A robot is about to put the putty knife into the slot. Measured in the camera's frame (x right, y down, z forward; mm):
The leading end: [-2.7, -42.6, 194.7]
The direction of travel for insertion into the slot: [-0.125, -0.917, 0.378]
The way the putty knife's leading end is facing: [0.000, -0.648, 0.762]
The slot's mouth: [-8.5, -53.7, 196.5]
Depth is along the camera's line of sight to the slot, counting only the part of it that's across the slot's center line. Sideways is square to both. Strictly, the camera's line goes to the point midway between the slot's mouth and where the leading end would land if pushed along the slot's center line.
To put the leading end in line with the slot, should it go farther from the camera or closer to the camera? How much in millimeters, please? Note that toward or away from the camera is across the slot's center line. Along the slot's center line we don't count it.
Closer, 3 mm
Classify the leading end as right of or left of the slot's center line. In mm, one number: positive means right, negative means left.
4
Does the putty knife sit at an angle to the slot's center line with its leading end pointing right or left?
Right
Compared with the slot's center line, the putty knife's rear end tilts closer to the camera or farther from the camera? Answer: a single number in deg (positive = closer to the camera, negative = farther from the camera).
28
